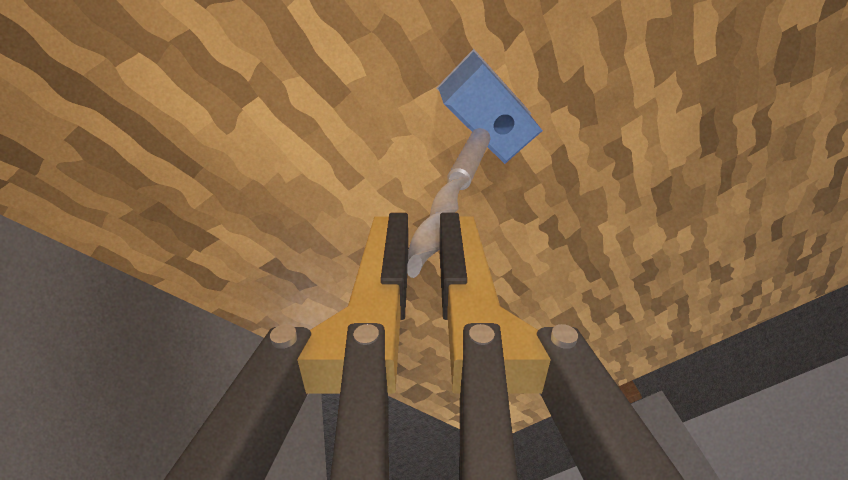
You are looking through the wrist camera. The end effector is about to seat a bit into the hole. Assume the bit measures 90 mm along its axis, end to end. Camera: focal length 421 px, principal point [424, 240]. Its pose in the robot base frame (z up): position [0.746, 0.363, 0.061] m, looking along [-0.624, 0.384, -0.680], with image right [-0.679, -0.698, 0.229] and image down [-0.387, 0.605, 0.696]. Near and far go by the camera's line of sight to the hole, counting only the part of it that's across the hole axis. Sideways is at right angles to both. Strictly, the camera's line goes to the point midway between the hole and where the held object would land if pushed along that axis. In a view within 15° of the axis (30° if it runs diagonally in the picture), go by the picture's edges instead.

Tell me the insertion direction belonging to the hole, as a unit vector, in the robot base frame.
[-0.22, 0.00, -0.98]
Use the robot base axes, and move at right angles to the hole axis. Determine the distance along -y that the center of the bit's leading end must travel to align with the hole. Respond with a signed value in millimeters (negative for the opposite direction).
9.8
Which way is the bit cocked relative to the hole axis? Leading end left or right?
right
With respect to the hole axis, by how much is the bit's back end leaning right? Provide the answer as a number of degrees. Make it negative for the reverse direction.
-18.4
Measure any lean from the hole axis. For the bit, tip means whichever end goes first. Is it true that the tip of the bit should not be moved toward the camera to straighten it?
No
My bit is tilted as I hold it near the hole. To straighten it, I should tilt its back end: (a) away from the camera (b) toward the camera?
a
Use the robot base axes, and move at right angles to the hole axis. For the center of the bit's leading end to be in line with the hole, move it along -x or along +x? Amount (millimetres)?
-x, 6.2 mm
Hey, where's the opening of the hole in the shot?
[504, 124]
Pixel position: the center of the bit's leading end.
[480, 137]
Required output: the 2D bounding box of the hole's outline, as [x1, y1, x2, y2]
[493, 114, 514, 134]
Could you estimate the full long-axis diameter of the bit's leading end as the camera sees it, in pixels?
16 px
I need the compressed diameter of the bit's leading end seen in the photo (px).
15 px
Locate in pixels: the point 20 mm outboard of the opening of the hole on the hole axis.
[515, 143]
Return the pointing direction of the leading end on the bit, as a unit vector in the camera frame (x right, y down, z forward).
[0.30, -0.57, 0.77]
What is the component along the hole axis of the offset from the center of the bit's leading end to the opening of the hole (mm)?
6.8 mm
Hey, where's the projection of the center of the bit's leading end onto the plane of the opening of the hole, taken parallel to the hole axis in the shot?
[477, 131]
